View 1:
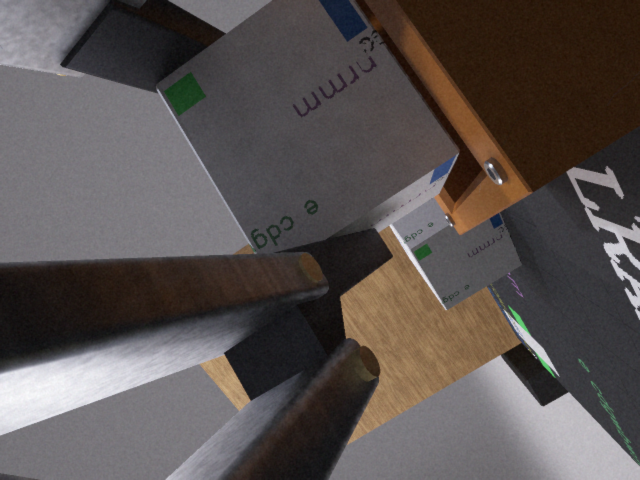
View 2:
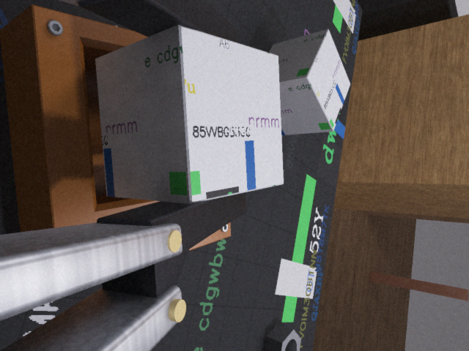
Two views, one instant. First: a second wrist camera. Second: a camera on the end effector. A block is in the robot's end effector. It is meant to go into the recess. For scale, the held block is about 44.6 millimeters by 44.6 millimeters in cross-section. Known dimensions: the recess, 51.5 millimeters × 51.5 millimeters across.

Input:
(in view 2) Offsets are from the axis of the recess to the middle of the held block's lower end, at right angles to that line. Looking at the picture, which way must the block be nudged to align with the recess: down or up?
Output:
Up
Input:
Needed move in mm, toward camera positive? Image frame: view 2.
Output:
-1.2 mm
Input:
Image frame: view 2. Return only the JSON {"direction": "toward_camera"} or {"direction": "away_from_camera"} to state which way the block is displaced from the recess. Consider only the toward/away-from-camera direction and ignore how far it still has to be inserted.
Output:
{"direction": "toward_camera"}
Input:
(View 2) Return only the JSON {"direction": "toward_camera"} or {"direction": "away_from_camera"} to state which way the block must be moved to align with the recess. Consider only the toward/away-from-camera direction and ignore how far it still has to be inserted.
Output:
{"direction": "away_from_camera"}
